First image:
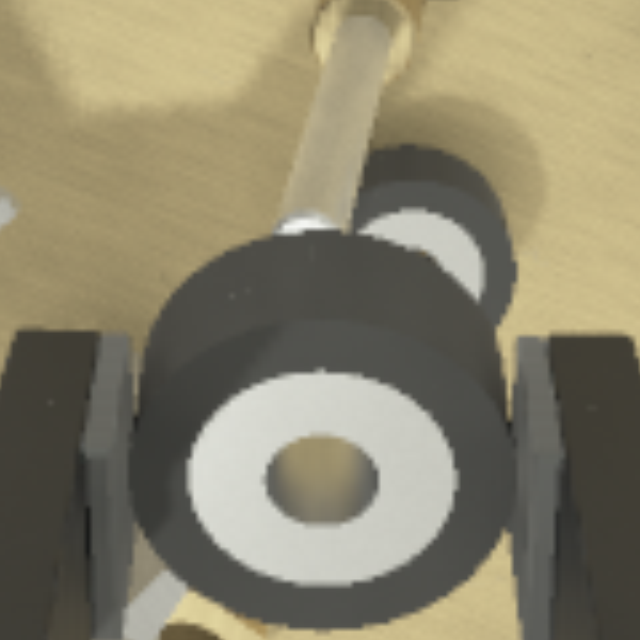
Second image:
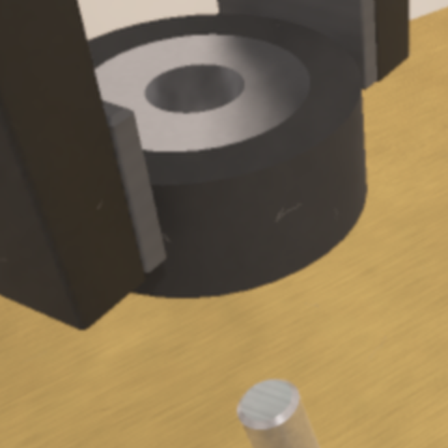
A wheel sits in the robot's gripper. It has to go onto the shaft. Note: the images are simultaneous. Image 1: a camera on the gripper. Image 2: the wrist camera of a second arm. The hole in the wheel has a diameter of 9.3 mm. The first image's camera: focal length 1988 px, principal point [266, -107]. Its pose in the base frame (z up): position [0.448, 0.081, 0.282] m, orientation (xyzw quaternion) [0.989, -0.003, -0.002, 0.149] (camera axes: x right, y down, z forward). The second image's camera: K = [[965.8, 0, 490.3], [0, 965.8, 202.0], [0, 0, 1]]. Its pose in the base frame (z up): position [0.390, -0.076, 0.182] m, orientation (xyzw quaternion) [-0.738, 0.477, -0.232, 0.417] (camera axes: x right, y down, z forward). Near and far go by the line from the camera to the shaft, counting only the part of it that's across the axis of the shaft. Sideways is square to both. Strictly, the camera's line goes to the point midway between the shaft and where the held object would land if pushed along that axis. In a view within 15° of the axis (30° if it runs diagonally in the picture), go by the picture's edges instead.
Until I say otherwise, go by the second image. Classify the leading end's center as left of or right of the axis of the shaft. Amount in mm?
2.9 mm right
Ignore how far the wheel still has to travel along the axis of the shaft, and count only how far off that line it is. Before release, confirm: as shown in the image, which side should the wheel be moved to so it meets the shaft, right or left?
Left
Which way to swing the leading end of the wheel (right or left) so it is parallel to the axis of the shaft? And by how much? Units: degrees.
9° right
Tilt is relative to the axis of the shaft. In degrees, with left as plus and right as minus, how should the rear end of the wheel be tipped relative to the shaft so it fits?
+9°
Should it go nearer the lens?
Yes
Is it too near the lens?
No
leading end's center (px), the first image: [322, 377]
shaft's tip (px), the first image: [306, 246]
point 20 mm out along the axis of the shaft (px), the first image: [278, 347]
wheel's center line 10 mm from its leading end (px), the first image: [322, 453]
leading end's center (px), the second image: [214, 200]
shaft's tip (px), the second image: [266, 399]
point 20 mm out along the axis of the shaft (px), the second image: [215, 280]
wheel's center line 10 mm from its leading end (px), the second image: [200, 118]
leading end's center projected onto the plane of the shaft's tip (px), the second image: [280, 367]
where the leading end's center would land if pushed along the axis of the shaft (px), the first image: [353, 237]
